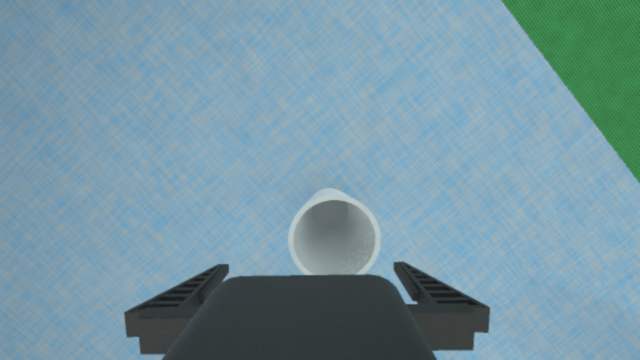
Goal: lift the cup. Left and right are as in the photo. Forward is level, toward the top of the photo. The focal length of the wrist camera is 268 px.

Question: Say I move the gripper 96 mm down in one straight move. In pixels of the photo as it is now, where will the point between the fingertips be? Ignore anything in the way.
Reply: (314, 217)

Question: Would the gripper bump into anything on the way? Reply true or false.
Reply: true
